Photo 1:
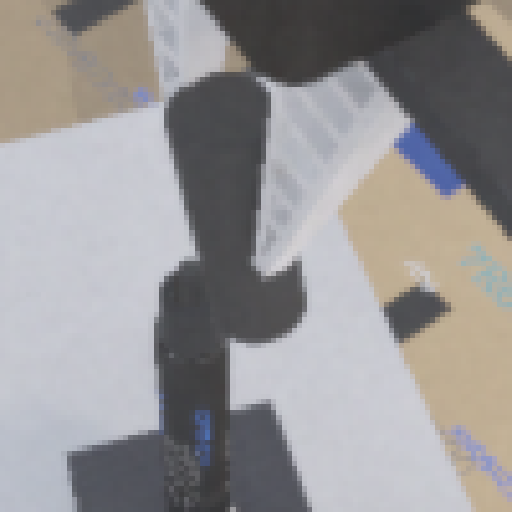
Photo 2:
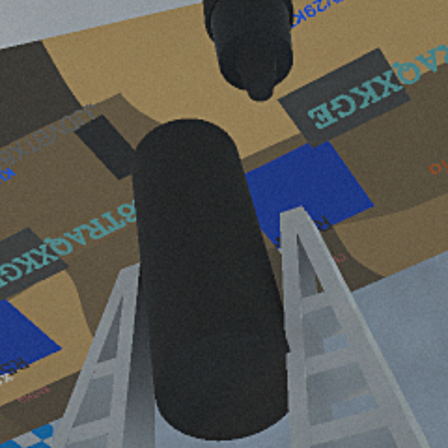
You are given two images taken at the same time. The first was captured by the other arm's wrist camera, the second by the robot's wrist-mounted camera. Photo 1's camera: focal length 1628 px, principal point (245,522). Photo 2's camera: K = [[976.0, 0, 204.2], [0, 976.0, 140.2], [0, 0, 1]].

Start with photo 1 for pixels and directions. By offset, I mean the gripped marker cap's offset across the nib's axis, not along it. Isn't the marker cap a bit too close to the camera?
Yes

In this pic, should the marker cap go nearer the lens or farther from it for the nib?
Farther

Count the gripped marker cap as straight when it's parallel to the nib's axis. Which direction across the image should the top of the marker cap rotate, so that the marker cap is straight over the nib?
Right

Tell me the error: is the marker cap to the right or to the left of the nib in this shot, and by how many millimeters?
To the right, 12.2 millimeters

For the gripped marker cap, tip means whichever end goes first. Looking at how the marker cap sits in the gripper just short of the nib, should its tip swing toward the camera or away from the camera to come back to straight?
Its tip should swing 4° away from the camera.

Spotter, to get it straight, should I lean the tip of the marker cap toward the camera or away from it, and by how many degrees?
Away from the camera, 4°

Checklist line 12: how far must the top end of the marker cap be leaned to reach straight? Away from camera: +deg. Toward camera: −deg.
-4°
